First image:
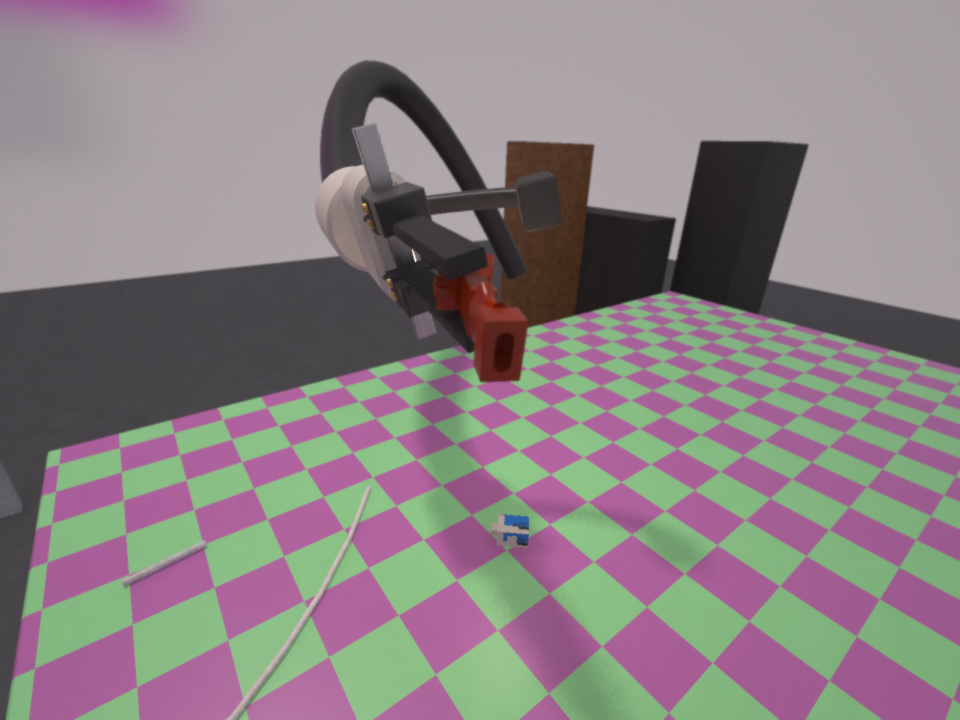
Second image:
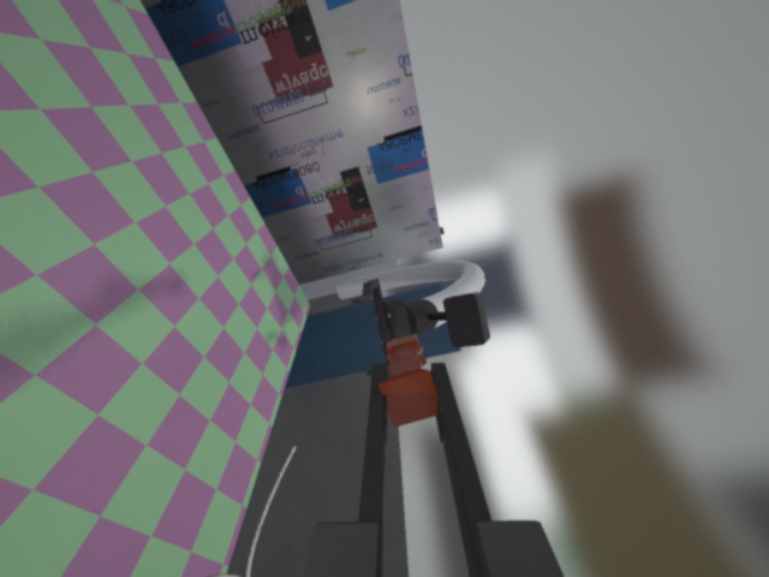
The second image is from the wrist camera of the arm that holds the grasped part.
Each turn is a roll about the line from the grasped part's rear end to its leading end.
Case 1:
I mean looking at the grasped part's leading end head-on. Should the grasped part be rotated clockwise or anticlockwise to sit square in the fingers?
anticlockwise

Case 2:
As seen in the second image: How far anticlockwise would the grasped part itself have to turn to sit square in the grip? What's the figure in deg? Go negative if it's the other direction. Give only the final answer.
-17

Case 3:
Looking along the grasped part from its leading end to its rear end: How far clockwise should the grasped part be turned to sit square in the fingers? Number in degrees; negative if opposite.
-17
